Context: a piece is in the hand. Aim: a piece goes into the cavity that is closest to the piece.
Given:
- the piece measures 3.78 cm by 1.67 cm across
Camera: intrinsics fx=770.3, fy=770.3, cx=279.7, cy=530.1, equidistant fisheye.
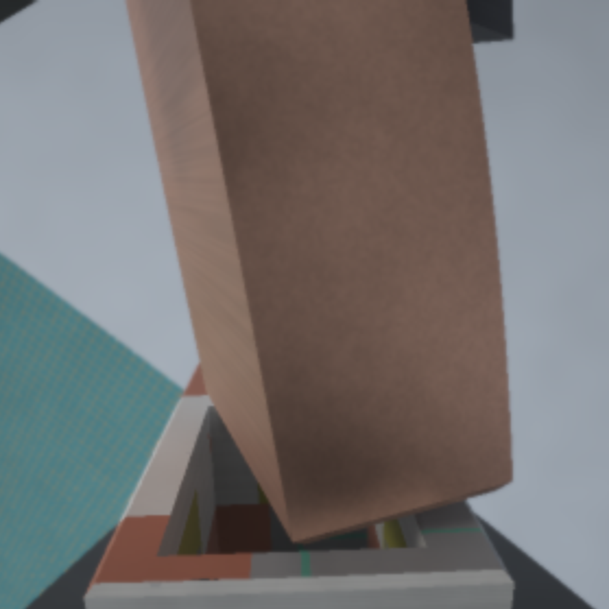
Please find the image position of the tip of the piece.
(329, 435)
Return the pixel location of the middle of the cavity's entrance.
(289, 457)
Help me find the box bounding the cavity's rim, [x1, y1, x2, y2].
[156, 400, 426, 556]
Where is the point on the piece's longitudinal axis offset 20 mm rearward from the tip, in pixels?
(293, 216)
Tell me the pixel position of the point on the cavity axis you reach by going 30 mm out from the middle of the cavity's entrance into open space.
(275, 122)
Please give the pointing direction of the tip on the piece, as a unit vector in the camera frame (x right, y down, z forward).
[0.17, 0.86, 0.47]
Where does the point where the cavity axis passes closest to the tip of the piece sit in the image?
(288, 436)
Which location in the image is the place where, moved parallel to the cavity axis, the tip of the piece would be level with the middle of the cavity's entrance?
(329, 456)
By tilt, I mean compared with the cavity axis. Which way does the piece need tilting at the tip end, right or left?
Left
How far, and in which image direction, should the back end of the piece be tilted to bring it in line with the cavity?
7.3° to the right
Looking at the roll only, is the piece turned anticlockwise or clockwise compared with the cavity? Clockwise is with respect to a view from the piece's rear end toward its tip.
Anticlockwise
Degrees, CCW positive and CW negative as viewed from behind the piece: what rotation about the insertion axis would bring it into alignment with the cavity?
-13.8°
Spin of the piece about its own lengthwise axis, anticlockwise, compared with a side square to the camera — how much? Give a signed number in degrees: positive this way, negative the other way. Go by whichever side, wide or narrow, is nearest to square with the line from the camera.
14.1
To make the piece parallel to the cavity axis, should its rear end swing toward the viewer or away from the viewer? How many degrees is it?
4.7° away
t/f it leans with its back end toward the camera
true
